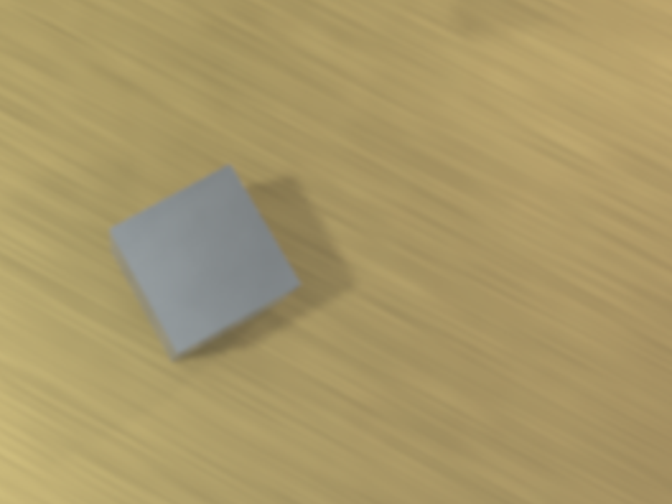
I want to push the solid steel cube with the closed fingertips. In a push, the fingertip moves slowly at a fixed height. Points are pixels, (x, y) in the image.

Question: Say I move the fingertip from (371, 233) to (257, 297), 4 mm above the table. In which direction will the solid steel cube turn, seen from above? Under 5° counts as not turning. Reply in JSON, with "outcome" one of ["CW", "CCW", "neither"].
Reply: {"outcome": "CW"}

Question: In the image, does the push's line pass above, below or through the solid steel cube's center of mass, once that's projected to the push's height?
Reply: Below it

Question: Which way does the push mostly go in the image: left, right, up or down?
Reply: left
